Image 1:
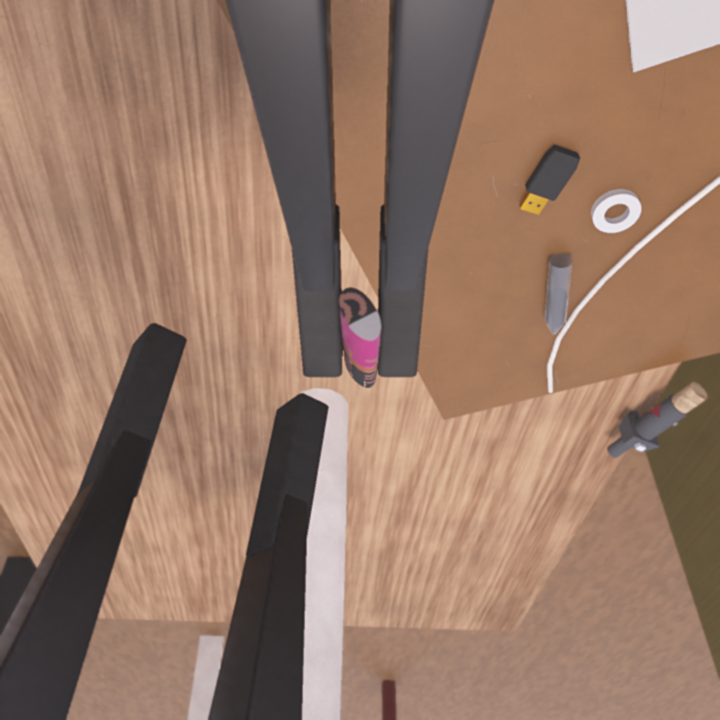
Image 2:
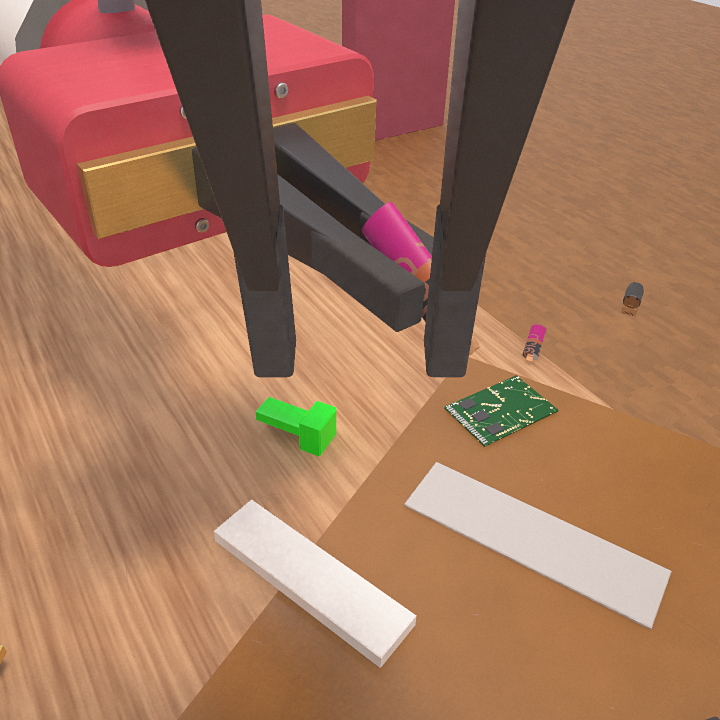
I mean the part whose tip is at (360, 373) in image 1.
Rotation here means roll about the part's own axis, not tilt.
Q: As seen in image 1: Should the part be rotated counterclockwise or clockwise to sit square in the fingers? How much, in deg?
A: 28° clockwise
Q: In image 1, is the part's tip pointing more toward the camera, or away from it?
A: away
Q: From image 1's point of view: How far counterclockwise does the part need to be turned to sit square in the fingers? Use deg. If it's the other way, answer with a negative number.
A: -28
